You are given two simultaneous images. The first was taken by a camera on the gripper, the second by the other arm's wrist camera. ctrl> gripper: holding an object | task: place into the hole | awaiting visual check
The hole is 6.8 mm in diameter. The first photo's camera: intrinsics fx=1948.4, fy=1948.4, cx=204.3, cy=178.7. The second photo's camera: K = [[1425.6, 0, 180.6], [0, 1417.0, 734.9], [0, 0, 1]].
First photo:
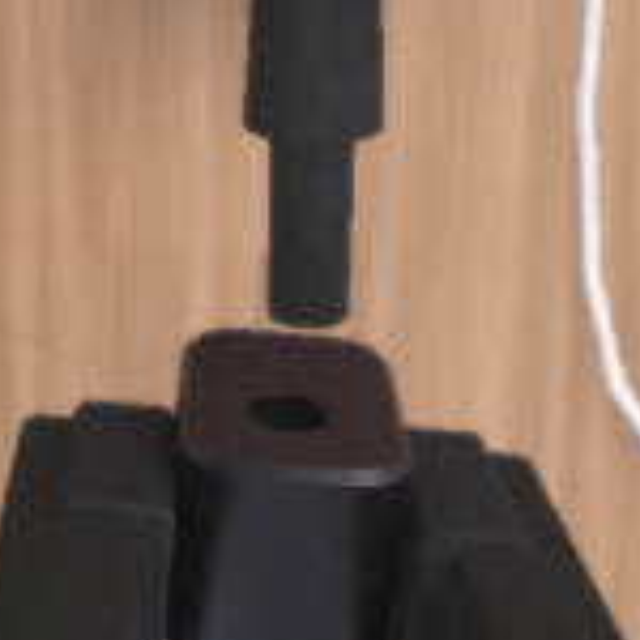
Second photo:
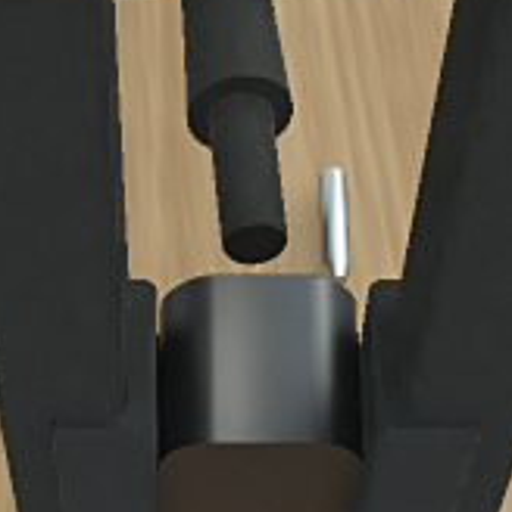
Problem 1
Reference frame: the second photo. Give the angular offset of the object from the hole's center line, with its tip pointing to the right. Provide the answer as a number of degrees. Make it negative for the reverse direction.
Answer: 5

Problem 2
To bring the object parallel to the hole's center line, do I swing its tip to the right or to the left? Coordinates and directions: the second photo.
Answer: left

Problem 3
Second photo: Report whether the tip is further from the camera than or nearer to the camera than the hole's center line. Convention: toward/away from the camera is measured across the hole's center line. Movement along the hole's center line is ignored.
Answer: nearer

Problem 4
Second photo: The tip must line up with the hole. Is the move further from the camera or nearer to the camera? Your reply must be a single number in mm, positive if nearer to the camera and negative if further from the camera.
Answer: -1.1

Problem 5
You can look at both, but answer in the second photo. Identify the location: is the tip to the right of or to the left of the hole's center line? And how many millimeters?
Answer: right, 0.7 mm

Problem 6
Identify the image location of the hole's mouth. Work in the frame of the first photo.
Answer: (286, 411)

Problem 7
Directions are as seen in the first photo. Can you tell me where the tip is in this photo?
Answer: (308, 313)

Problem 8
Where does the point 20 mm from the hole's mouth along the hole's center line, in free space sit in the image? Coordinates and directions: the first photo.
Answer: (314, 176)

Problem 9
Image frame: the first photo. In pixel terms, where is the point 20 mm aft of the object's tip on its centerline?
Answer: (314, 66)

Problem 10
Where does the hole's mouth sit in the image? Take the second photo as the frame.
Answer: (248, 332)

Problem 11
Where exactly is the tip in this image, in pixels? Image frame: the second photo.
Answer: (255, 245)

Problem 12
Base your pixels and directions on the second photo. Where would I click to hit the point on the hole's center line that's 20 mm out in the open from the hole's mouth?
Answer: (246, 160)

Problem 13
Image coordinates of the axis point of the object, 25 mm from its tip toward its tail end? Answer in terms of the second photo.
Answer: (231, 40)

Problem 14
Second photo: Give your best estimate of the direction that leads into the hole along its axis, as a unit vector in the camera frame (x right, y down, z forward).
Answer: [0.00, 0.95, -0.31]

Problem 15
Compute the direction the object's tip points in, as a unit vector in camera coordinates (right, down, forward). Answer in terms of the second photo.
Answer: [0.08, 0.95, -0.31]

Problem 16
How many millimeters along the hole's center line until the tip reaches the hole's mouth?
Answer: 9.1 mm

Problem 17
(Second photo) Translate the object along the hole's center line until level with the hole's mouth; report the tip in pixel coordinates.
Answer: (256, 325)

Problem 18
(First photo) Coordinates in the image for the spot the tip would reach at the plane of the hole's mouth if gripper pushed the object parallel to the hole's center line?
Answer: (295, 418)

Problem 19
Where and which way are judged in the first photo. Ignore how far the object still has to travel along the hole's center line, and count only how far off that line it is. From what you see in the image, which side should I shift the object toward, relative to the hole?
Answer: The left
